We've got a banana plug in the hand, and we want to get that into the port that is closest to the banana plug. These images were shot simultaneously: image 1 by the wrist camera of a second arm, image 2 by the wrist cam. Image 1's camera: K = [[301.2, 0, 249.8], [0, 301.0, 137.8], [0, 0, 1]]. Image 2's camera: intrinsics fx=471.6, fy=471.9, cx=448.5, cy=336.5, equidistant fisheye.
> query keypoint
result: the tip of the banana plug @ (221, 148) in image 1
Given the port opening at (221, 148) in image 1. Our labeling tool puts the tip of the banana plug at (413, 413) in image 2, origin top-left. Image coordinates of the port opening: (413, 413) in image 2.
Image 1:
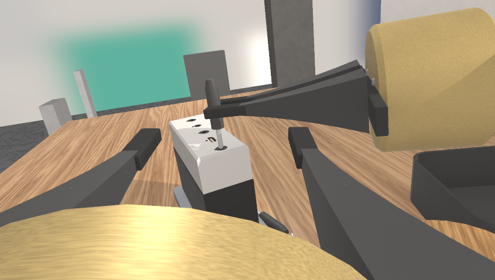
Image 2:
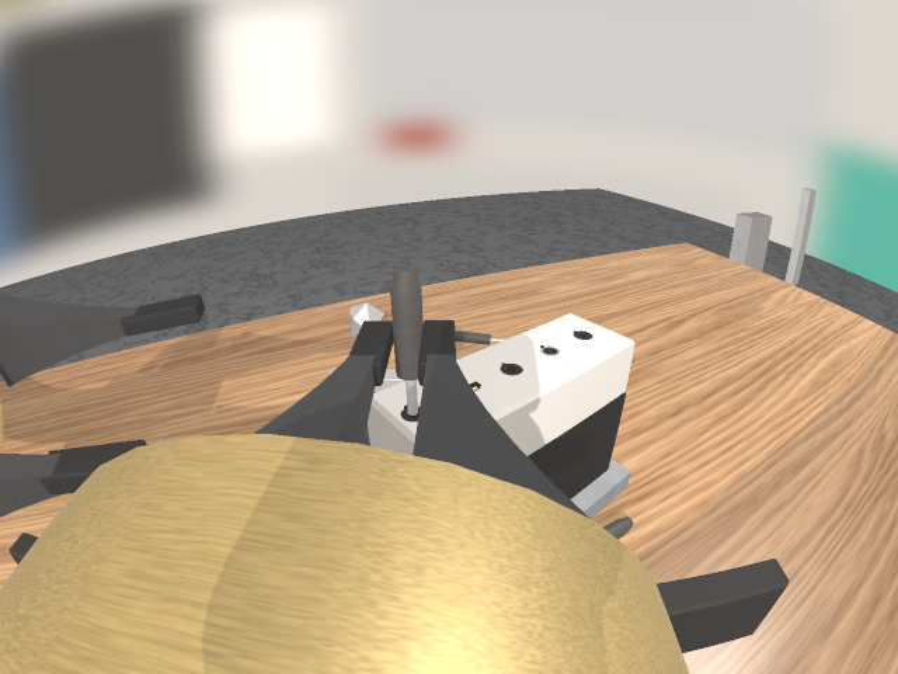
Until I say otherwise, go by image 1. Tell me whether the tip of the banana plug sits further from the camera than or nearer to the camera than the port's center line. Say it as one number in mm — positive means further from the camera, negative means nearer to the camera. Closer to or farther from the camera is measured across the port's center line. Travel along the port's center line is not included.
-0.3
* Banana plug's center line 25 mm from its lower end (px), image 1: (216, 119)
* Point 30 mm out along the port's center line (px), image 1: (215, 113)
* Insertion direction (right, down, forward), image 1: [0.12, 0.93, 0.35]
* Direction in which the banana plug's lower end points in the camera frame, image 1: [0.11, 0.93, 0.35]
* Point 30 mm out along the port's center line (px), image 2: (409, 343)
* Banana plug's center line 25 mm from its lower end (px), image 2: (409, 355)
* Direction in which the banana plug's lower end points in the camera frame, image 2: [0.01, 0.89, 0.46]
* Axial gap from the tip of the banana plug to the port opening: 0.2 mm
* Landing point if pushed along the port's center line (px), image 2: (413, 413)
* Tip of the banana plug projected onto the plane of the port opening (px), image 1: (221, 148)
